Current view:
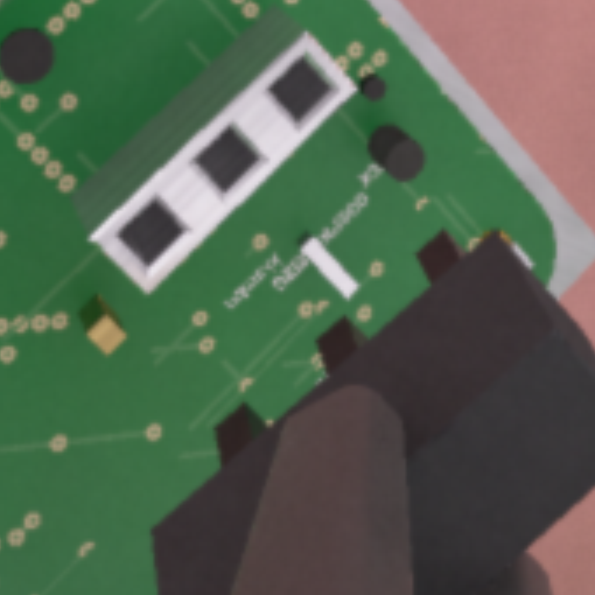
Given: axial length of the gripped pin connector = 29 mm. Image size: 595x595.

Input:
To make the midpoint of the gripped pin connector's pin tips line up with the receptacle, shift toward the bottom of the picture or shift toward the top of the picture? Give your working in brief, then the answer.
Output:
Leading end at (341, 339), receptacle at (228, 162)
Gap along the axis ≈ 43.4 mm
Pushed straight in, it lands at (219, 177)
Its miss has a component of 13.6 px toward the bottom of the picture
Scale that way ≈ 8.12 px/mm
Offset = 13.6 / 8.12 = 1.7 mm
So: up
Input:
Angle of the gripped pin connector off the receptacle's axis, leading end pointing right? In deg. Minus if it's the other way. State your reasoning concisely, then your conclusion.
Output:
Leading end at (341, 339)
20 mm back along its center line: (390, 477)
If it were straight, that would be at (425, 450)
The difference has a component of 34.9 px left
At about 11.86 px/mm, that's 34.9 / 11.86 = 2.9 mm
Its rear end leans asin(2.9 / 20) = 8° that way, so its leading end points right
So: 8
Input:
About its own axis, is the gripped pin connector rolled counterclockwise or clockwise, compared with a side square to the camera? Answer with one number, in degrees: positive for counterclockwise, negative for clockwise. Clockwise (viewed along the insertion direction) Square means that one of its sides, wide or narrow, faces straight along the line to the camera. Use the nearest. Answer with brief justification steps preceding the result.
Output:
Across its leading end, its midline runs from (226, 440) to (455, 240)
Square to the camera, that would run from (200, 400) to (478, 280)
So it's rolled about 21° counterclockwise
So: 21
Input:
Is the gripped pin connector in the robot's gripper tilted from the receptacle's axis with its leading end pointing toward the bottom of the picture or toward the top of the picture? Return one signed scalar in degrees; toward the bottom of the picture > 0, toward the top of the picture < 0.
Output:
-5
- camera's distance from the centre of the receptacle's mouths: 18.6 cm
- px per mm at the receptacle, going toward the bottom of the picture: 8.1
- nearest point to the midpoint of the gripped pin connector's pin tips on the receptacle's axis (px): (353, 319)
